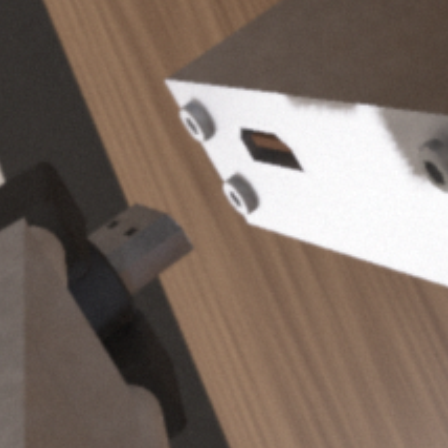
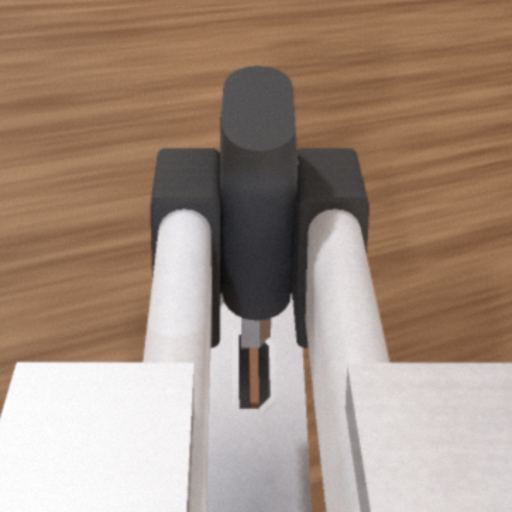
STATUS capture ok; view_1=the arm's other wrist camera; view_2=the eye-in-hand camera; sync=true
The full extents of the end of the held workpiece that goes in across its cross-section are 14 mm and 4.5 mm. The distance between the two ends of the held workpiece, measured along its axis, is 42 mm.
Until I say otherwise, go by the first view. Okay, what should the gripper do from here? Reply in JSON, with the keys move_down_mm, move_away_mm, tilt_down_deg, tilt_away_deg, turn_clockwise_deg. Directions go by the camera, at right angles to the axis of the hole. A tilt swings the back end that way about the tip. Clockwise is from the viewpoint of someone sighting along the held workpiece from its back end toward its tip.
{"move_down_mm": 0.0, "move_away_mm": 0.0, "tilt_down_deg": 0, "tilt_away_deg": 0, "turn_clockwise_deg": 0}
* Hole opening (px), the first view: [268, 148]
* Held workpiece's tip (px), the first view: [162, 223]
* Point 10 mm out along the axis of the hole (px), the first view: [198, 197]
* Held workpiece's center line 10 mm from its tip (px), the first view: [90, 274]
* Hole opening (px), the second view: [254, 370]
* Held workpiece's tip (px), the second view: [255, 311]
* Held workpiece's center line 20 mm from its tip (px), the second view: [256, 223]
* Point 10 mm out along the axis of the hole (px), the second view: [255, 332]
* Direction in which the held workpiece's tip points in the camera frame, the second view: [0.00, 0.75, 0.67]
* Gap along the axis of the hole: 15 mm
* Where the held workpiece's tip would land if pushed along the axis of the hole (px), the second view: [254, 370]
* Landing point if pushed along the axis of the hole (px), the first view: [268, 148]
